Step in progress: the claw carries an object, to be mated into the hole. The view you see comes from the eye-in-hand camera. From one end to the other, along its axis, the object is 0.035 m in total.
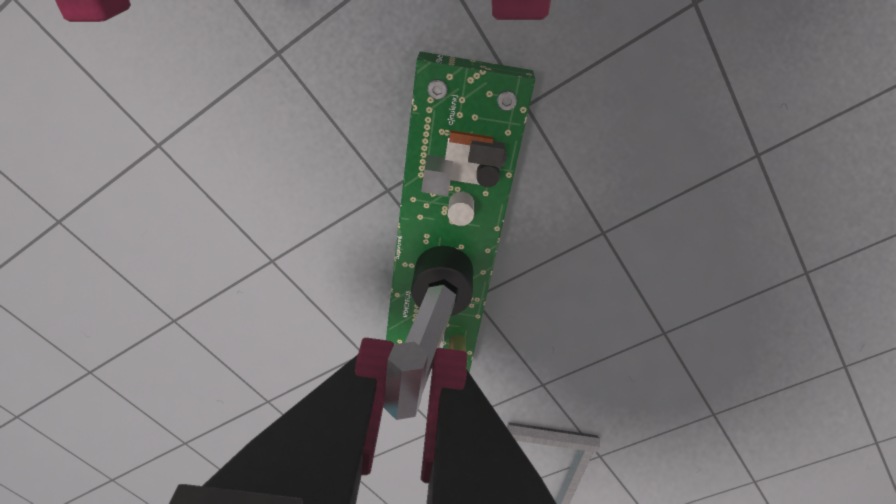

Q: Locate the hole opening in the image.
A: [441, 293]
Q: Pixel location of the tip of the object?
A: [441, 296]
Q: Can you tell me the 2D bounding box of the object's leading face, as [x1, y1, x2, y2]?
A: [429, 285, 454, 305]
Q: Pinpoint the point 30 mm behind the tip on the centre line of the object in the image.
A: [405, 388]
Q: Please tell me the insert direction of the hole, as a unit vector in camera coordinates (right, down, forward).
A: [0.03, -0.54, 0.84]
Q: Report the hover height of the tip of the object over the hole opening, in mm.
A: 6 mm
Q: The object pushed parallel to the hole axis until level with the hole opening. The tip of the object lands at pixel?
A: [443, 280]
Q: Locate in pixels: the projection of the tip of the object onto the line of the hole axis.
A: [440, 309]
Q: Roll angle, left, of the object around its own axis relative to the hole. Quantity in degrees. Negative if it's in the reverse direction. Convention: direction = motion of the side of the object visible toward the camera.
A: 0
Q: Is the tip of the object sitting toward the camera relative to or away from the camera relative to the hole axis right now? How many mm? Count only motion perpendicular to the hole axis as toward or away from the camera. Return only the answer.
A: Toward, 4 mm
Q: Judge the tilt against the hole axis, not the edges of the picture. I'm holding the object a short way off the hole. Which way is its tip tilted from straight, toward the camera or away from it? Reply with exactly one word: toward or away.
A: toward
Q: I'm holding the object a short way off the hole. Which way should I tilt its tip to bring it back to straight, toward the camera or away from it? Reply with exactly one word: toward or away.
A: away
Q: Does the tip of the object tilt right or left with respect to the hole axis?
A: Right
